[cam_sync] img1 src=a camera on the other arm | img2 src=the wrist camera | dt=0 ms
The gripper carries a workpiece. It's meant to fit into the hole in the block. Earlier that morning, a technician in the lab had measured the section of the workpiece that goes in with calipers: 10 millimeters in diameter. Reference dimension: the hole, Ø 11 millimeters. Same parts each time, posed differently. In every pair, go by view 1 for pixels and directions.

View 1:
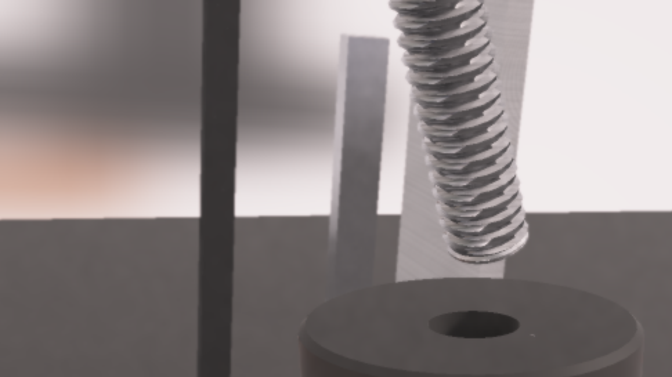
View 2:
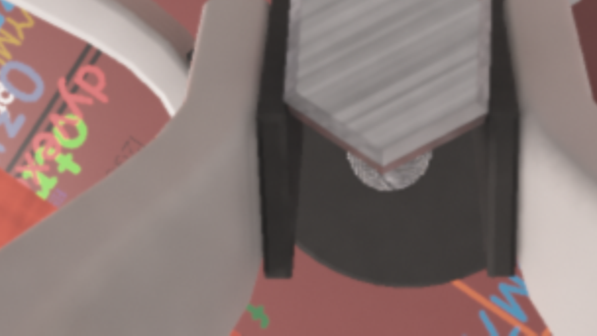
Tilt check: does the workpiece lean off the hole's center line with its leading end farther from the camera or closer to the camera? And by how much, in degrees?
Farther, 19 degrees
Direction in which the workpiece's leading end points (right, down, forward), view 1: [0.18, 0.78, 0.59]
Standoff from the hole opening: 9.6 mm

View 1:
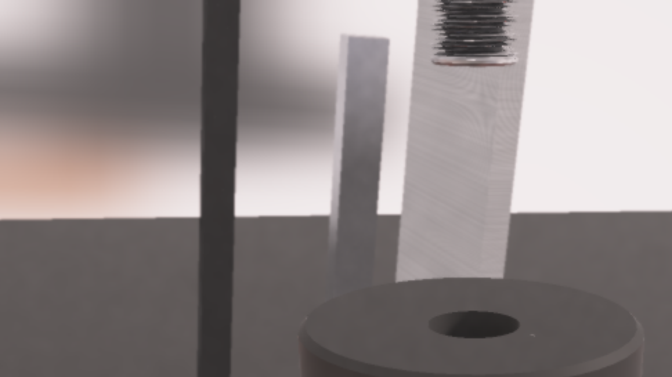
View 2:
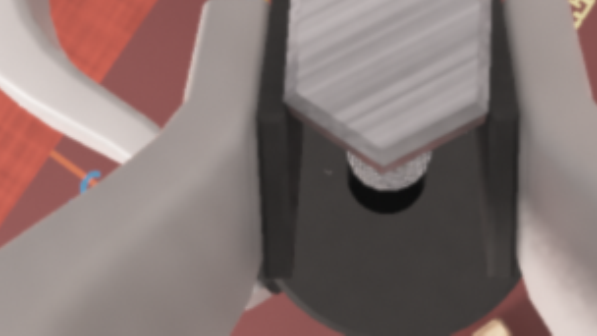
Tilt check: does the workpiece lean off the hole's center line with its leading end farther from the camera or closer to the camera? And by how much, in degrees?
0 degrees
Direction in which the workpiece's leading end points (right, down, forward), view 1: [-0.01, 0.95, 0.31]
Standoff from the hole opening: 29.8 mm

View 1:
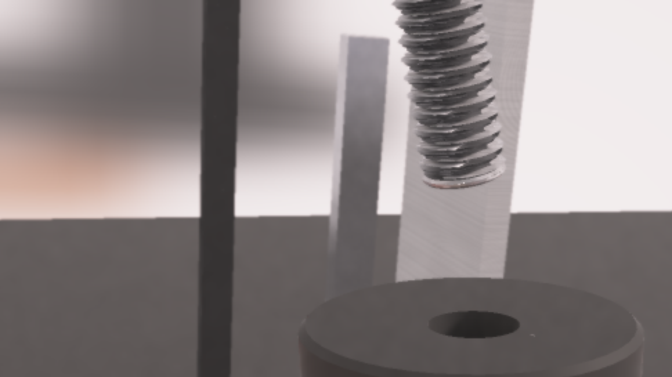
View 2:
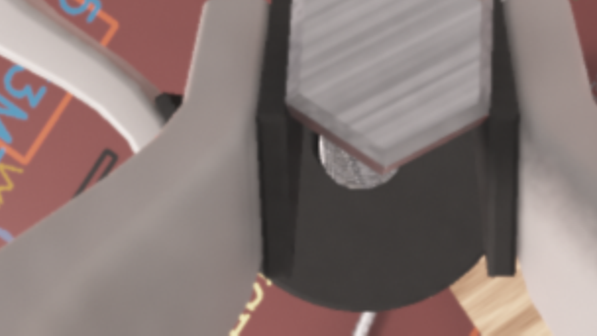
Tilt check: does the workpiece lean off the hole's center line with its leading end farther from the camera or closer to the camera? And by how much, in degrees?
Farther, 8 degrees
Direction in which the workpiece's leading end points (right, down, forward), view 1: [0.14, 0.88, 0.45]
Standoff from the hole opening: 17.5 mm

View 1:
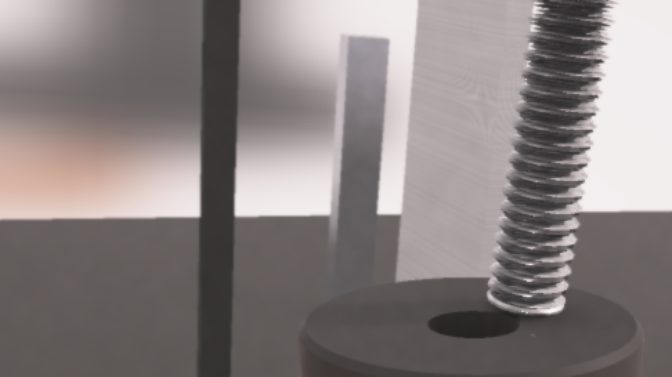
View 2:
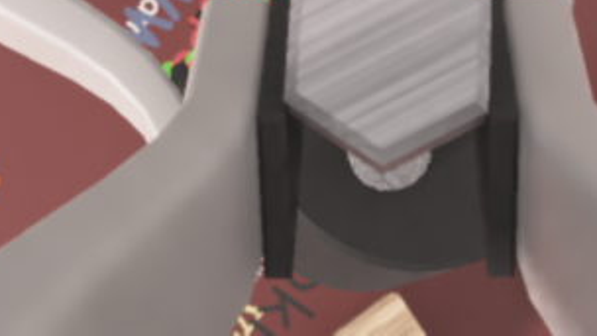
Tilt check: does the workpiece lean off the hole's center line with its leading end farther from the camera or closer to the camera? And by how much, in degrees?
Farther, 3 degrees
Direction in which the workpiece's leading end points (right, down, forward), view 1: [-0.13, 0.92, 0.37]
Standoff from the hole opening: 0.8 mm
